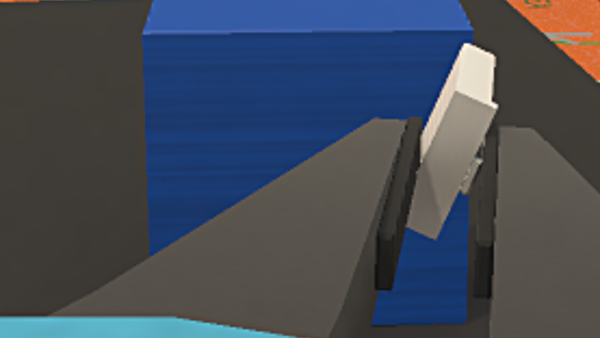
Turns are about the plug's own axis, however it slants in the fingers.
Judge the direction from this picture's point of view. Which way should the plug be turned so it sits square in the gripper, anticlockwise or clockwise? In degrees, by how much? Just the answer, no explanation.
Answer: anticlockwise, 21 degrees

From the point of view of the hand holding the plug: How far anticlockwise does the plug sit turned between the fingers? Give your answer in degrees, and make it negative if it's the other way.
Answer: -21

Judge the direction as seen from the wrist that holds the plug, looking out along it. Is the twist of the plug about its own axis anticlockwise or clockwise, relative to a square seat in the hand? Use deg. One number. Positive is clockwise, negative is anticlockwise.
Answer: 21

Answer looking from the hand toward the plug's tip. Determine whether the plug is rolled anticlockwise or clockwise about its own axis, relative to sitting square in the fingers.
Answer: clockwise
